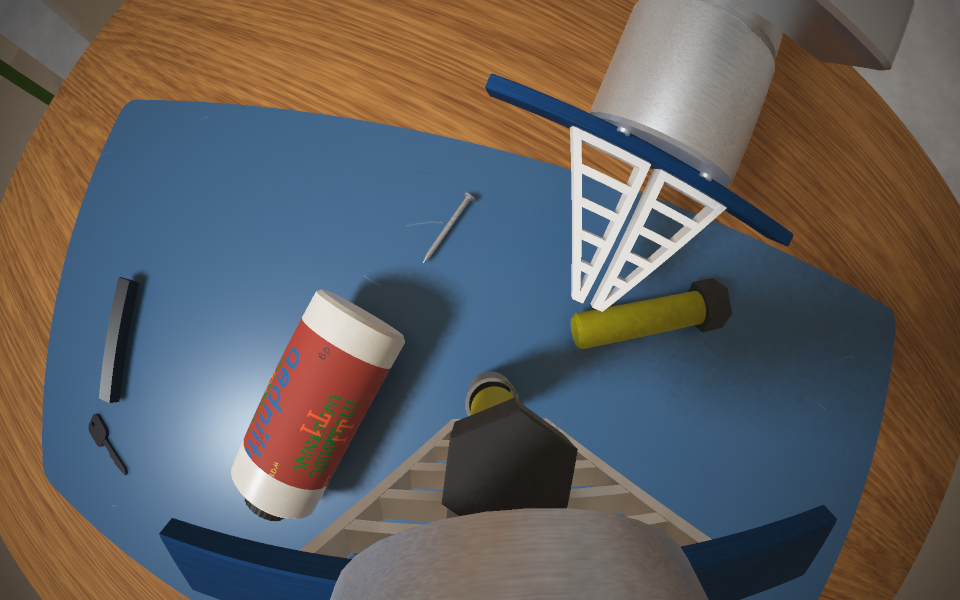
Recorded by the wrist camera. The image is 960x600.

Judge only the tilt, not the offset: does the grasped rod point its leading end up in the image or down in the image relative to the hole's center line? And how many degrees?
0°
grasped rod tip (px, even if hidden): [494, 408]
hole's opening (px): [492, 404]
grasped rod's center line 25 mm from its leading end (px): [496, 420]
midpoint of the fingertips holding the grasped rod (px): [499, 425]
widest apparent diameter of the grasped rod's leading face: 36 px
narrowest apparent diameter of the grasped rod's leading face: 35 px
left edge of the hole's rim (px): [468, 404]
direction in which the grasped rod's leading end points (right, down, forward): [0.00, 0.11, 0.99]
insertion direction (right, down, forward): [0.00, 0.11, 0.99]
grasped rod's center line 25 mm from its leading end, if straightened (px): [496, 420]
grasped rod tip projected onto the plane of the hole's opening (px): [493, 404]
